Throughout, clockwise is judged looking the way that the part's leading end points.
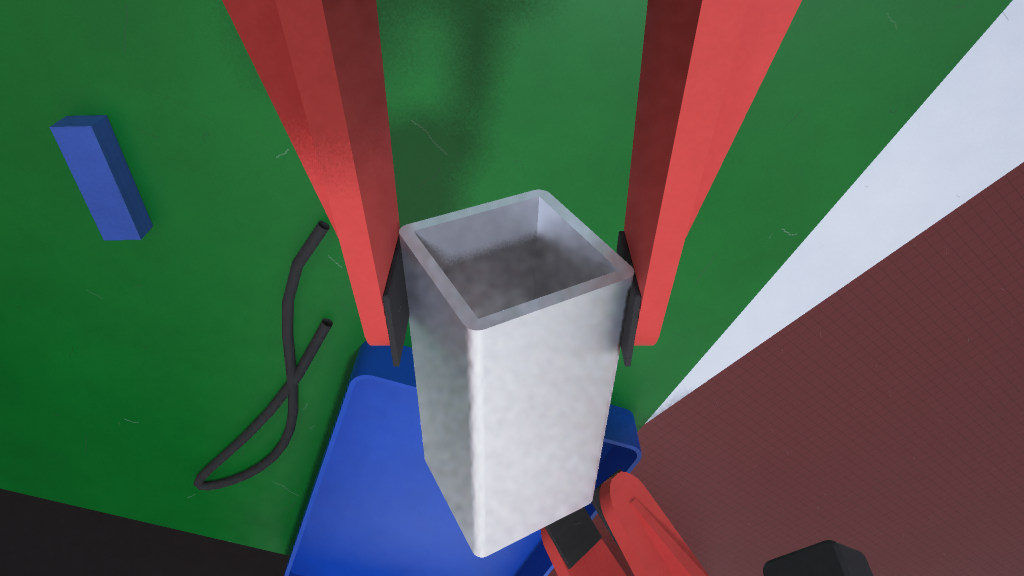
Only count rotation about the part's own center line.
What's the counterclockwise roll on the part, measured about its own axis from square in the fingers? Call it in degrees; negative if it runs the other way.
29
